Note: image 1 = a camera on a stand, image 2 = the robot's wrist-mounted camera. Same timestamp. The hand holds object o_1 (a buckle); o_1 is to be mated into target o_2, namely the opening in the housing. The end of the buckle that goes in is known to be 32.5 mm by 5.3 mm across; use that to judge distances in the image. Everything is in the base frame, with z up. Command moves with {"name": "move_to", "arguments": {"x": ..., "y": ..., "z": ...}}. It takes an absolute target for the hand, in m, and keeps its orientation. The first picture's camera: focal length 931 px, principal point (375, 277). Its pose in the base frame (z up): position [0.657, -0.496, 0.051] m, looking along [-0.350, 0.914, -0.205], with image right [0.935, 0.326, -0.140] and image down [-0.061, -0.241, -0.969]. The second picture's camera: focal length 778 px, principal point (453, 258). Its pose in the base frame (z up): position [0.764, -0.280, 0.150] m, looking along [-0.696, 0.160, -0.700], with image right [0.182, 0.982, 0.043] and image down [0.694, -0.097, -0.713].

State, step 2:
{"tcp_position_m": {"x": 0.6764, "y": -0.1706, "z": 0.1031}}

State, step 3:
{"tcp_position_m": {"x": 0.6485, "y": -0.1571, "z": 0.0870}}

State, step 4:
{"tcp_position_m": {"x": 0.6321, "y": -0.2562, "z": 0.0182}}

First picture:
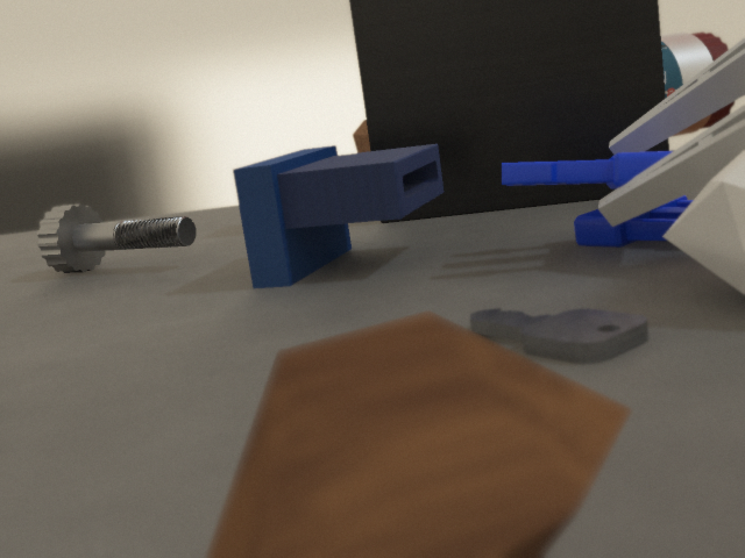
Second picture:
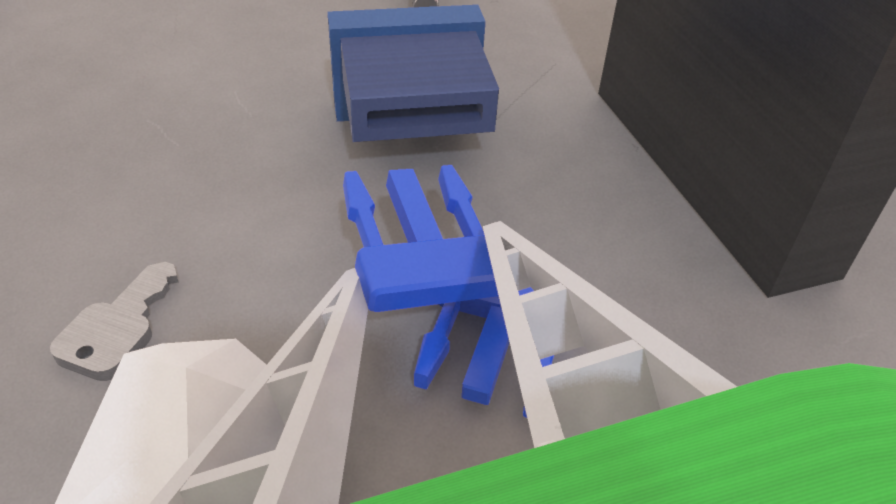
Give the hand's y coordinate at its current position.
-0.2562 m
